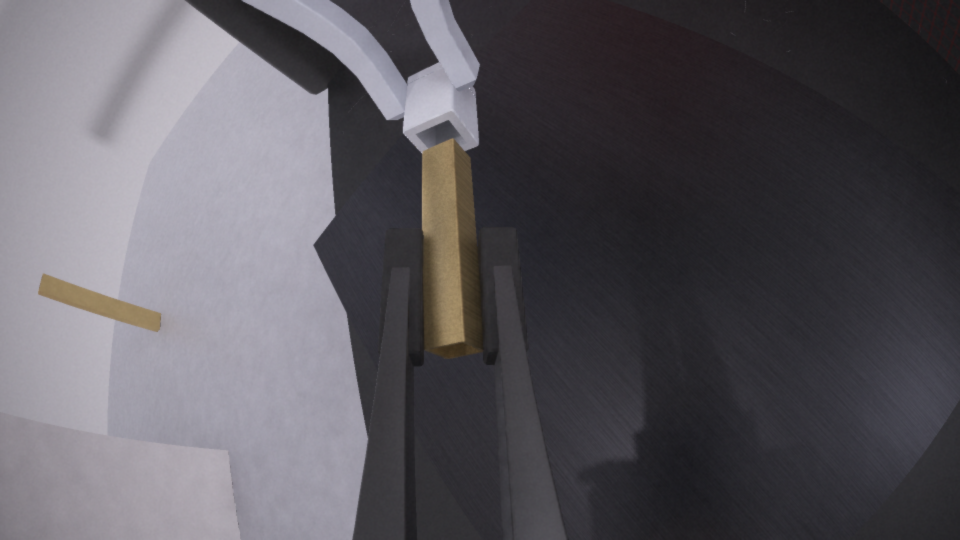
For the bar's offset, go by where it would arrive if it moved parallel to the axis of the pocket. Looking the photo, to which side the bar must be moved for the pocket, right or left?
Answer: Left

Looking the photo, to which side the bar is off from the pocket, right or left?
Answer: Right

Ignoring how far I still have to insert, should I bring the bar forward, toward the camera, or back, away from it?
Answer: I should bring it forward.

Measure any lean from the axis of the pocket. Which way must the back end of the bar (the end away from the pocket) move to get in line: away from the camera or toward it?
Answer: Toward it

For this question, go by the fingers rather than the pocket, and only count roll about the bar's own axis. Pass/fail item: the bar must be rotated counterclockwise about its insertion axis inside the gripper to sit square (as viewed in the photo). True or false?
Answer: False

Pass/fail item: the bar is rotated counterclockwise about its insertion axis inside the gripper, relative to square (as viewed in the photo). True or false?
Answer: True

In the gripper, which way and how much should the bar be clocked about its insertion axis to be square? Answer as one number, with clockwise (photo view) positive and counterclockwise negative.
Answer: 30°
